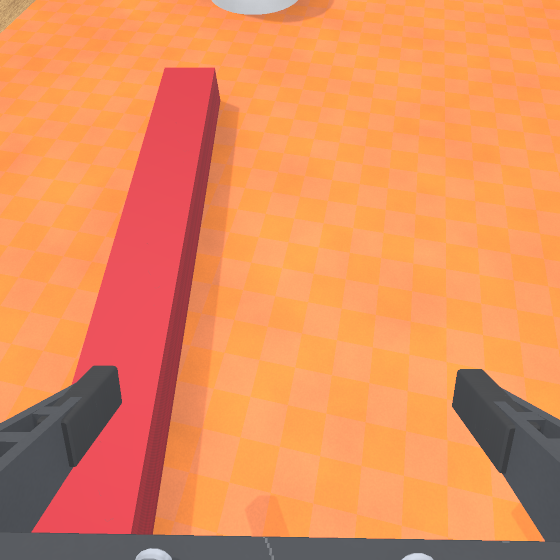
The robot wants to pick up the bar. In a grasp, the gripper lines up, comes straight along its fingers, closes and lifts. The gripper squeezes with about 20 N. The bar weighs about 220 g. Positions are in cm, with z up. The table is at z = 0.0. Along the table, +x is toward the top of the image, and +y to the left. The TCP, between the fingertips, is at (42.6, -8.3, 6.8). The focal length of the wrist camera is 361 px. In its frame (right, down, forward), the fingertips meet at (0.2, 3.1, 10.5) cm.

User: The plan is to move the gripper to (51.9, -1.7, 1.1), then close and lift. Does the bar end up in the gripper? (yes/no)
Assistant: yes

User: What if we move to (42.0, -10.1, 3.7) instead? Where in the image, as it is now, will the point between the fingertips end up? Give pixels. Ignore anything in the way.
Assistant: (335, 423)

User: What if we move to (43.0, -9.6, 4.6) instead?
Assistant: (322, 388)

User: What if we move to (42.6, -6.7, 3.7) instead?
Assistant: (242, 405)

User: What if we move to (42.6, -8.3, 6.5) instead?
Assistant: (285, 388)

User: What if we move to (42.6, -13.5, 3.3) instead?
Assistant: (422, 407)

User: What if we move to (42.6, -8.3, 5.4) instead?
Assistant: (285, 396)

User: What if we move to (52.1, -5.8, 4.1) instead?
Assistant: (232, 199)
